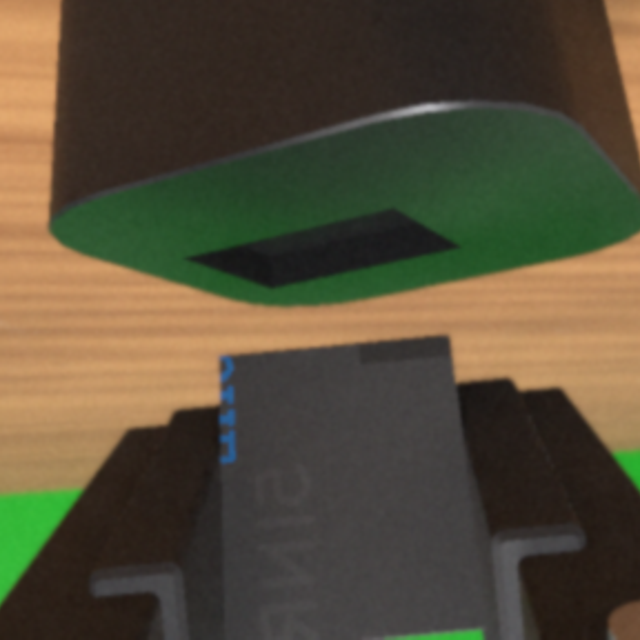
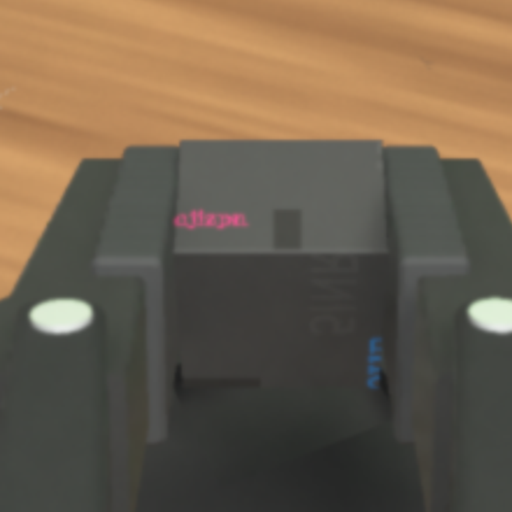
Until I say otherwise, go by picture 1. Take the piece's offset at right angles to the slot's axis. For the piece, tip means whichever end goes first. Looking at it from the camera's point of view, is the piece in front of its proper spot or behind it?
behind
